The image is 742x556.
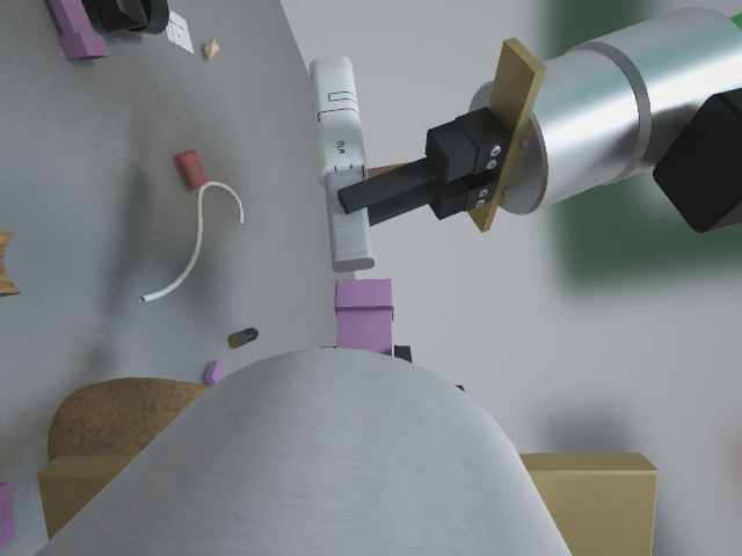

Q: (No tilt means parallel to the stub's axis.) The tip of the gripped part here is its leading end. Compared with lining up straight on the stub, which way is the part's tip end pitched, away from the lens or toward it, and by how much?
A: Away from the lens, 2°

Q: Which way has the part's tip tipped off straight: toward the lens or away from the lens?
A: Away from the lens, by 2°.

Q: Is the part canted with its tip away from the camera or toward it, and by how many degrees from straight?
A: Tip away from the camera, 2°

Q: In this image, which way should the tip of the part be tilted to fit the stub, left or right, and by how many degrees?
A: Left, 7 degrees

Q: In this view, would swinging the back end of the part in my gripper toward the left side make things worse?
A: Yes

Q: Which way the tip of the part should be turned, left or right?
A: It should be turned to the left.

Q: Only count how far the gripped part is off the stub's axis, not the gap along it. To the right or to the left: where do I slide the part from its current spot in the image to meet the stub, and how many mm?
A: To the left, 3.7 mm

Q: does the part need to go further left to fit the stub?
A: yes

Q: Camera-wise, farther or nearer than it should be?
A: Nearer

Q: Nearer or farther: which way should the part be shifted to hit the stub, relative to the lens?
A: Farther
